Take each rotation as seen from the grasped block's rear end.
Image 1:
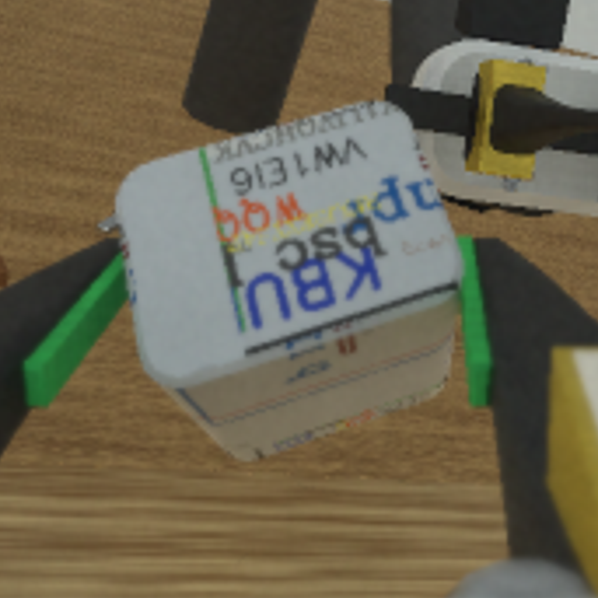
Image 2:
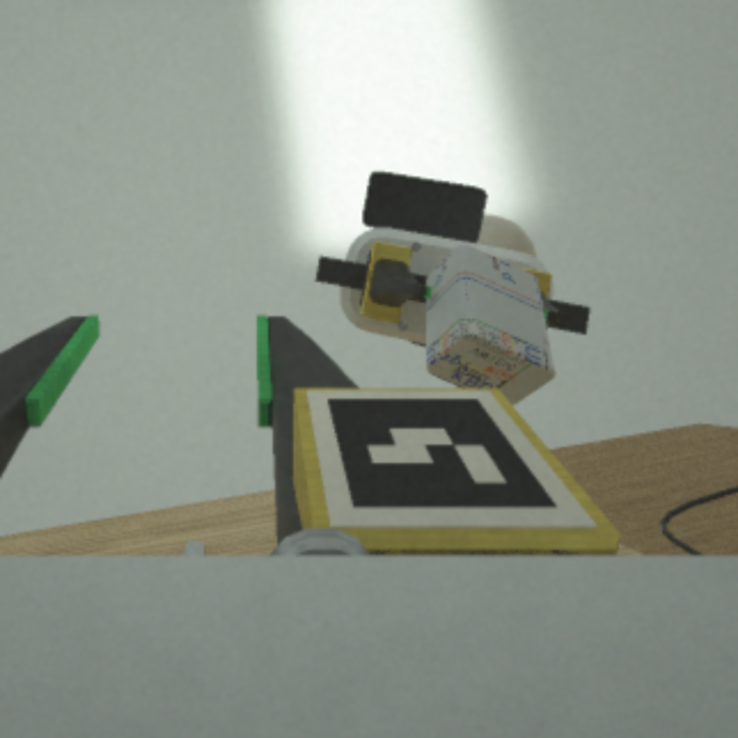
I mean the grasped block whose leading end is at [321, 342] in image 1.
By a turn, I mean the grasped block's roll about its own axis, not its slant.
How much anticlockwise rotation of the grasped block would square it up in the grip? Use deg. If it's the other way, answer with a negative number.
-18.7

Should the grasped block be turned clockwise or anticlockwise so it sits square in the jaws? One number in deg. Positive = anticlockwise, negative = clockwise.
-18.7

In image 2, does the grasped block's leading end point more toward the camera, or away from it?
Toward
